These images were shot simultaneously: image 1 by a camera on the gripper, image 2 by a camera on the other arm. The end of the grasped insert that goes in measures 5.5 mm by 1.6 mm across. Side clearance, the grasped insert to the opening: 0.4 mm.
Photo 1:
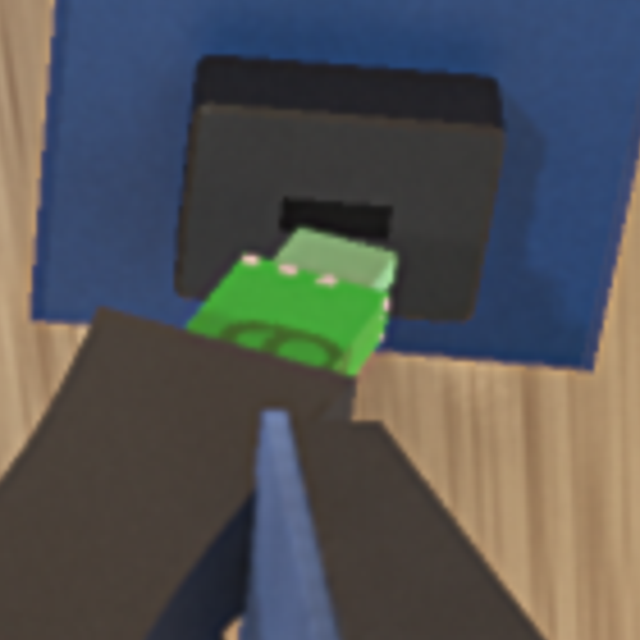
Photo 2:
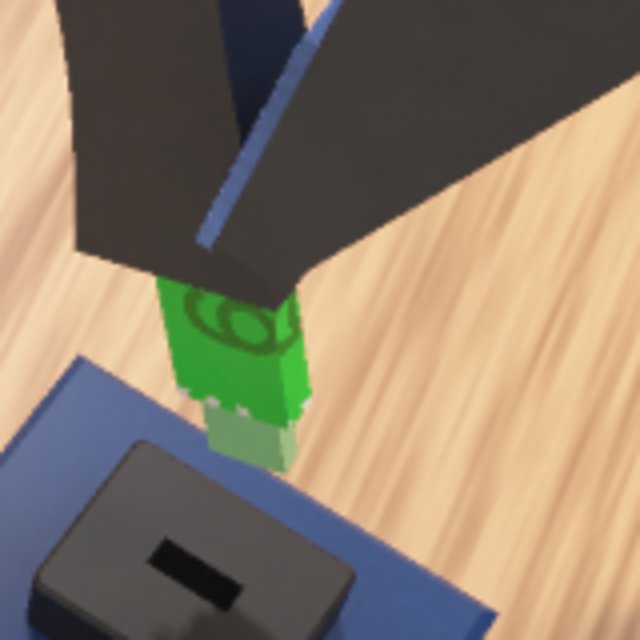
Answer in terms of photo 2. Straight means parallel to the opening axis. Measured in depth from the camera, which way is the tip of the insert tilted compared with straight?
Toward the camera
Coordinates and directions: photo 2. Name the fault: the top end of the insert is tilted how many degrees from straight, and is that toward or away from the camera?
9 degrees away from the camera
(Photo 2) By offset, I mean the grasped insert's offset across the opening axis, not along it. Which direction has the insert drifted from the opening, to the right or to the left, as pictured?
It has drifted to the right.
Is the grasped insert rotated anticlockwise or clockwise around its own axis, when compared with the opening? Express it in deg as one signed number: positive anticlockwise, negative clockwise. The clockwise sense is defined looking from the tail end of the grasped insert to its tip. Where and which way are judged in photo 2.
+1
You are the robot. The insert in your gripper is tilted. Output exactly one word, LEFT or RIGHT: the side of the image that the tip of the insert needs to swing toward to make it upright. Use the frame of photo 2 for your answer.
LEFT
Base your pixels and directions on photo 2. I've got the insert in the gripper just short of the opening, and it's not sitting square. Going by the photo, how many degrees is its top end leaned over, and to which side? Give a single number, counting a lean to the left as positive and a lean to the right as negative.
19°
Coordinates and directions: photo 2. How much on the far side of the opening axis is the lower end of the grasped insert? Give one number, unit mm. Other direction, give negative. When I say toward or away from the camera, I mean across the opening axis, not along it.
+4.0
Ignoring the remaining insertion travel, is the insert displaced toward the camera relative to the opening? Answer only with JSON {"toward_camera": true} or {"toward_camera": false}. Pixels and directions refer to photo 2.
{"toward_camera": false}
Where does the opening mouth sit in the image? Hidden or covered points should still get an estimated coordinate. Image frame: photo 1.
x=335, y=219
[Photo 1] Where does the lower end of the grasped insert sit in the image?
x=346, y=253
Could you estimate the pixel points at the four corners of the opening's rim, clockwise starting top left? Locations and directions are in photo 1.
x=282, y=197, x=393, y=206, x=388, y=240, x=278, y=231
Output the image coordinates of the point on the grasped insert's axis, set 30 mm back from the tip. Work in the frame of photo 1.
x=132, y=529
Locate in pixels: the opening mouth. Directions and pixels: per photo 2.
x=195, y=575
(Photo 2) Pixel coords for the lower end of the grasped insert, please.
x=254, y=454
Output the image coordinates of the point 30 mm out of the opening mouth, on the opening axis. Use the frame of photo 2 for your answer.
x=273, y=331
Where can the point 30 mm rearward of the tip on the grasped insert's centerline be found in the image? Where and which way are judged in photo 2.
x=190, y=74
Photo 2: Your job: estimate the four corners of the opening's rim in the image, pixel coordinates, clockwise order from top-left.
x=165, y=536, x=245, y=587, x=226, y=613, x=145, y=562
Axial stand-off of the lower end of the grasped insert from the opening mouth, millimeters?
10.0 mm
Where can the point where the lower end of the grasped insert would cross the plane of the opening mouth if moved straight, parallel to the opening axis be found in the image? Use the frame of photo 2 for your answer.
x=229, y=528
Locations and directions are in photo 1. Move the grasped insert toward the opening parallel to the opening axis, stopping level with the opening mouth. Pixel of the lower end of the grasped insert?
x=344, y=157
